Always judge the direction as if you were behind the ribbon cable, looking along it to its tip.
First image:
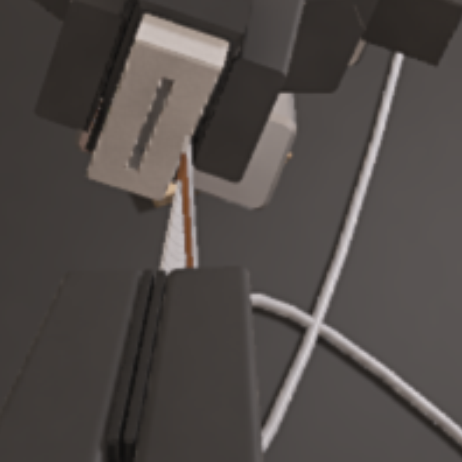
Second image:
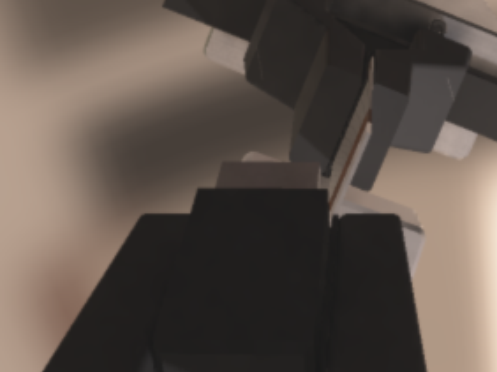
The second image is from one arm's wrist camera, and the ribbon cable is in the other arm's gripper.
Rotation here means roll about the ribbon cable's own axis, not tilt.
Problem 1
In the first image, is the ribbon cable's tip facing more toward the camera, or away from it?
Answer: away
